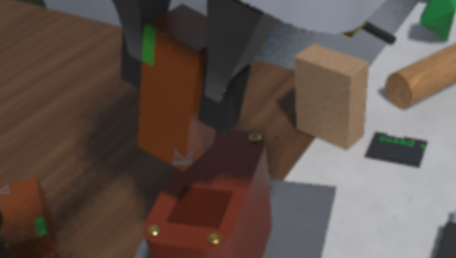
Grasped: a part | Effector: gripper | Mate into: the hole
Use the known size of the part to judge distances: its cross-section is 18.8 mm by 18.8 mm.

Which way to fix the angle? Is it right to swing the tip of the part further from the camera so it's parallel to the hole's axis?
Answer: No

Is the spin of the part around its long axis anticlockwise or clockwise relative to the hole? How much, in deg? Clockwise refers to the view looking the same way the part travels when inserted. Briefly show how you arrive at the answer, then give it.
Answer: Across its tip, its midline runs from (155, 135) to (196, 158)
Matched to the hole, that would run from (152, 138) to (199, 154)
So it's rolled about 15° clockwise
So: 15 degrees clockwise

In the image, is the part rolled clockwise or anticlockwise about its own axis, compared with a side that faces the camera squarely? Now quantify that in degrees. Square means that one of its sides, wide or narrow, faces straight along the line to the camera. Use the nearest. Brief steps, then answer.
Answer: Across its tip, its midline runs from (155, 135) to (196, 158)
Square to the camera, that would run from (150, 142) to (200, 150)
So it's rolled about 30° clockwise
So: 30 degrees clockwise

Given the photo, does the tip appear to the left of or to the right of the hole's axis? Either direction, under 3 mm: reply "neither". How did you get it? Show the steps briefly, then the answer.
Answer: Tip at (176, 146), hole at (200, 206)
Gap along the axis ≈ 30.1 mm
Pushed straight in, it lands at (190, 208)
Its miss has a component of 10.3 px to the left
Scale that way ≈ 2.55 px/mm
Offset = 10.3 / 2.55 = 4.0 mm
So: Left
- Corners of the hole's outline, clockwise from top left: (183, 186), (233, 191), (218, 228), (165, 222)
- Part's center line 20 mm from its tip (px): (181, 100)
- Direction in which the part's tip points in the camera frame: [-0.23, 0.62, 0.75]
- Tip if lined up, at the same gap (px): (187, 144)
